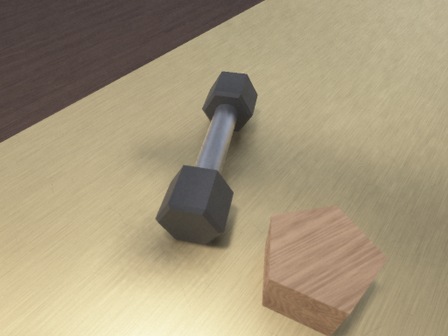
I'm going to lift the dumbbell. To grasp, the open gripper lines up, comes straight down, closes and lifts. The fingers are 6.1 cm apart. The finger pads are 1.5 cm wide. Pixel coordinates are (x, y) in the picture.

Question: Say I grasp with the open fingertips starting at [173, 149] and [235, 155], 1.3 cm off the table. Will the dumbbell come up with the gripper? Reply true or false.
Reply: true
